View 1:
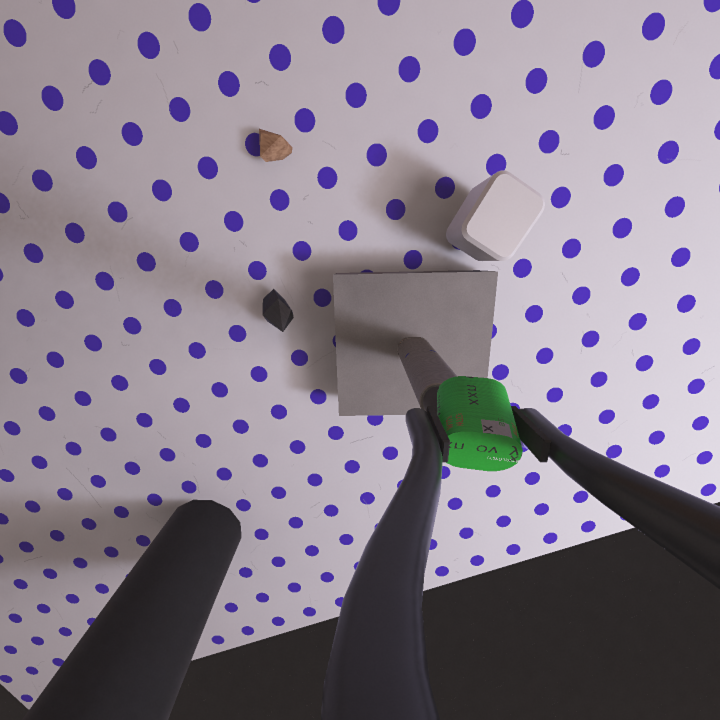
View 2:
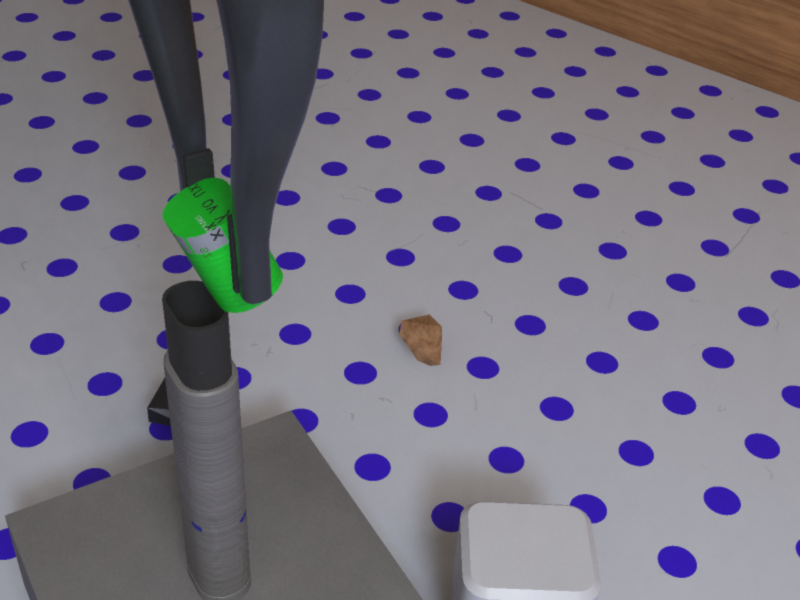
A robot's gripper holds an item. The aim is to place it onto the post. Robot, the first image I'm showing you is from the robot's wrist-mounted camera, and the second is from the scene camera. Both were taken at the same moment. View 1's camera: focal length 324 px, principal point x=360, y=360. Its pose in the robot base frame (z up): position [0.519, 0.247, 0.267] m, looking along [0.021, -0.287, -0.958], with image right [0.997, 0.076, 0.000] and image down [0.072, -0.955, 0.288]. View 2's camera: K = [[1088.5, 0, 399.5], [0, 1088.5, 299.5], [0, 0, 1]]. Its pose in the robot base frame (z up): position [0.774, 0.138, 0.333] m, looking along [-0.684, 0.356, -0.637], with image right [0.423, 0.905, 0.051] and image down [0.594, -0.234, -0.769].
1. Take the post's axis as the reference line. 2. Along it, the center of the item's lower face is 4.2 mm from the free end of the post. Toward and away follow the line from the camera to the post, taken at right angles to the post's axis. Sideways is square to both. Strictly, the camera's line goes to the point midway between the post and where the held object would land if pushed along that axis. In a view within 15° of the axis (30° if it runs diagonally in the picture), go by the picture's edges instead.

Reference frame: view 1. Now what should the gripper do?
Tilt the item's tail end 20° to the right and 11° nearer to the camera, pivoting on its leading end. Move the item 10 mm to the left and 9 mm further from the camera. Then guide it straight on.
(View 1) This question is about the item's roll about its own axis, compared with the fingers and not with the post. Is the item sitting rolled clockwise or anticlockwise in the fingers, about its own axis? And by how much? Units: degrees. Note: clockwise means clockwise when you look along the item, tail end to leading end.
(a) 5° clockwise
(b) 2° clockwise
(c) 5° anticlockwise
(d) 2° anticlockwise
d
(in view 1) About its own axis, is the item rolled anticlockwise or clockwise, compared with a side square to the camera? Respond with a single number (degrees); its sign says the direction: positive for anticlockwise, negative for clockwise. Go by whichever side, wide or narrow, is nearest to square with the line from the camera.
-15
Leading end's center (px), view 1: x=470, y=395
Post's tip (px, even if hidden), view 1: x=458, y=422
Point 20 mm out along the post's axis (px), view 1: x=476, y=450
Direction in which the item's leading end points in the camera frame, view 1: [0.17, -0.60, 0.78]
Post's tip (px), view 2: x=195, y=304
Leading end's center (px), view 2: x=245, y=282
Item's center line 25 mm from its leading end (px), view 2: x=201, y=208
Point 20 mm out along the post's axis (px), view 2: x=189, y=241
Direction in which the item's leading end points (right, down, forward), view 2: [0.34, 0.71, 0.62]
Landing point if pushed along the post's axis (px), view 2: x=246, y=294
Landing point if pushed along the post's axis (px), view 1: x=467, y=390
